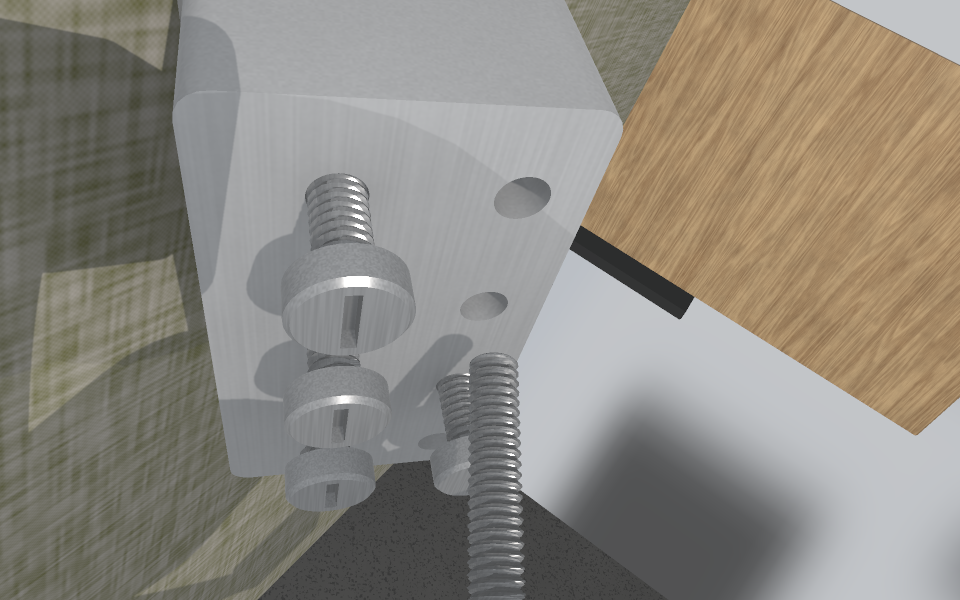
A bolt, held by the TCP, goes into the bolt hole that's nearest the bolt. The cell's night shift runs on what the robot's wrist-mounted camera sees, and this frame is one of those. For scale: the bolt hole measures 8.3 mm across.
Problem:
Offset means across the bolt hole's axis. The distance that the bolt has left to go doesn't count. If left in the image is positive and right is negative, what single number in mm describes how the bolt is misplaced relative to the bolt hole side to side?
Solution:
+1 mm

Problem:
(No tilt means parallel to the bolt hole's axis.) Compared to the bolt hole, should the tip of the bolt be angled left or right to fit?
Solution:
Left.

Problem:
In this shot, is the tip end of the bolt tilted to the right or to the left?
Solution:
It's tilted to the right.
